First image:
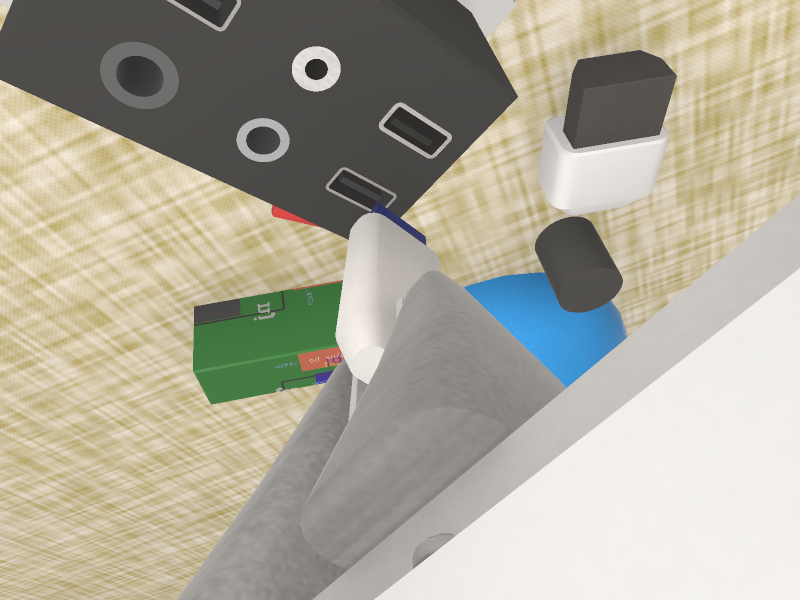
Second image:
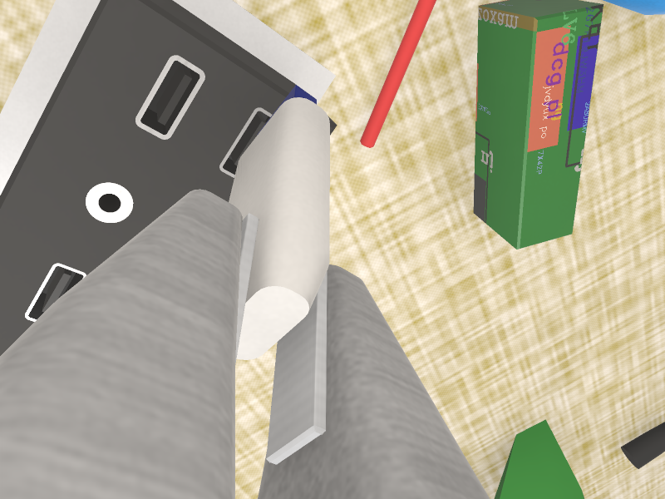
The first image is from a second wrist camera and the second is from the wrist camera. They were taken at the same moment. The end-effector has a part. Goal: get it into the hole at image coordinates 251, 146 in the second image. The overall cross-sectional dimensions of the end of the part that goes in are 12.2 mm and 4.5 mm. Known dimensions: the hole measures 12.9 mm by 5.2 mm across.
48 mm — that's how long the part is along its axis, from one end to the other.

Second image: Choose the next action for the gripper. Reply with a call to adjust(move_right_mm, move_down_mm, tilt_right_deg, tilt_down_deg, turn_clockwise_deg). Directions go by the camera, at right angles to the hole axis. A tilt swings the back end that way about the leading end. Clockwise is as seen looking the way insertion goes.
adjust(-5.9, 6.3, 16, -11, 0)
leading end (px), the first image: [395, 227]
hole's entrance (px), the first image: [361, 191]
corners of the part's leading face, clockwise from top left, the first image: [378, 201], [425, 236], [412, 251], [364, 217]
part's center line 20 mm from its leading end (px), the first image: [395, 277]
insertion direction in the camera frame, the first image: [-0.18, -0.74, 0.64]
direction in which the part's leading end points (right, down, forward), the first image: [0.00, -0.53, 0.85]
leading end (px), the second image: [286, 117]
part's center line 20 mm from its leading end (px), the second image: [278, 181]
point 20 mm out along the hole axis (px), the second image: [272, 187]
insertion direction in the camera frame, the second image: [-0.29, -0.48, 0.83]
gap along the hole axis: 4.6 mm
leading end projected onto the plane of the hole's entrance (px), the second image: [280, 110]
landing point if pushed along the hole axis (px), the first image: [391, 212]
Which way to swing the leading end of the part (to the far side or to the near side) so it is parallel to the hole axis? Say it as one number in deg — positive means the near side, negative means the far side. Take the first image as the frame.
19
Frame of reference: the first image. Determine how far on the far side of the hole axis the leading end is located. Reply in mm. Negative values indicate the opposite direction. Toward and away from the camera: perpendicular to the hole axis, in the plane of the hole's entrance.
7.2
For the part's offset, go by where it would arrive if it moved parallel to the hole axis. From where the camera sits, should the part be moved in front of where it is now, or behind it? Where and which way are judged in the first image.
in front
